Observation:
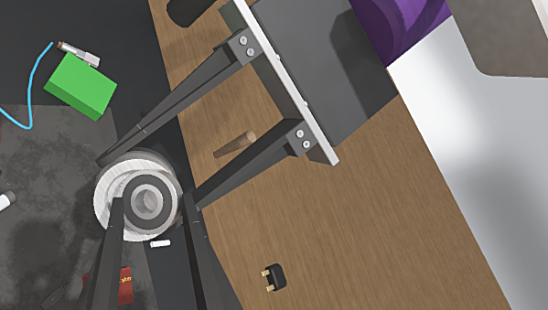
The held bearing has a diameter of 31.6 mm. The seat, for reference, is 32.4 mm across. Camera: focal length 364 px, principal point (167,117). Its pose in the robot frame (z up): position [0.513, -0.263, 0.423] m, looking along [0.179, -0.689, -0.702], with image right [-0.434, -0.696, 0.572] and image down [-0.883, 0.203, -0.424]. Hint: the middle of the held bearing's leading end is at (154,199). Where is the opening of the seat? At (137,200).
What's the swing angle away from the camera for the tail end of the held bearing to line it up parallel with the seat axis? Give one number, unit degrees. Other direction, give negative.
16
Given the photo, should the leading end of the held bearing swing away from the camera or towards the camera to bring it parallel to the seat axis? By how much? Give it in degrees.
Towards, 16 deg
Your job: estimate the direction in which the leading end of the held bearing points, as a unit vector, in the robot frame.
[-0.06, -0.85, -0.52]
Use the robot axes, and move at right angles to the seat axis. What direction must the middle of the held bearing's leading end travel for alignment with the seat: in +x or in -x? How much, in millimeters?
+x, 0.7 mm
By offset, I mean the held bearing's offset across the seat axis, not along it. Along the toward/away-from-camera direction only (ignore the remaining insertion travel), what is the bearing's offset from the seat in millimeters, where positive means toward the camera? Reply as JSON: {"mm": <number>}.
{"mm": 2.6}
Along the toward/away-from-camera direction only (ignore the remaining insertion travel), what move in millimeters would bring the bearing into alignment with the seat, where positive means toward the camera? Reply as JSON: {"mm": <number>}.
{"mm": -2.6}
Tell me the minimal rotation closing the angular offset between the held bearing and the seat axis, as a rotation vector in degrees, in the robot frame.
[15, -13, 19]
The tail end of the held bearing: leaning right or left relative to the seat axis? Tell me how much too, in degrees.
Left, 22 deg
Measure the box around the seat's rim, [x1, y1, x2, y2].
[106, 171, 167, 229]
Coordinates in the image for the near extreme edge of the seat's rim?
(134,171)
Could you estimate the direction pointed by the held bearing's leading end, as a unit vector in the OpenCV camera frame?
[0.32, 0.10, 0.94]
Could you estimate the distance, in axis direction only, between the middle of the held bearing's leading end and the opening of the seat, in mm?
7.4 mm
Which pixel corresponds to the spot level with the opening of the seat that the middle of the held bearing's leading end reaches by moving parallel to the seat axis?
(153,194)
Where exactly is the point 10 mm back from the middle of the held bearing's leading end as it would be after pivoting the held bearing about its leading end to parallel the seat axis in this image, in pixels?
(155,206)
